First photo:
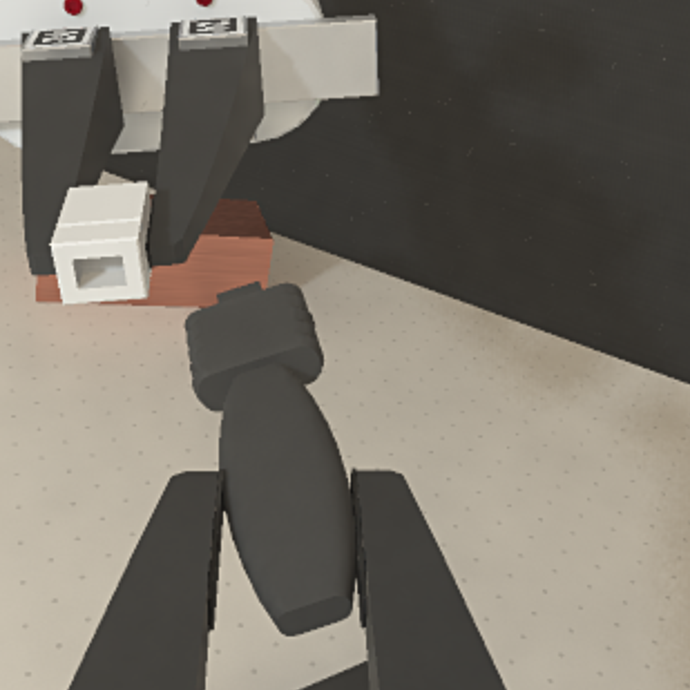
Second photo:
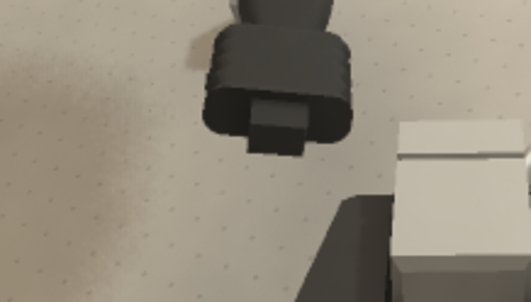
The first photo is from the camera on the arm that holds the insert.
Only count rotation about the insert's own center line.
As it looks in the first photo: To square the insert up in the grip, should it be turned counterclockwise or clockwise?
Clockwise
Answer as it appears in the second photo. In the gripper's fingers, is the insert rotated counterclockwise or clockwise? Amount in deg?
15.1° clockwise
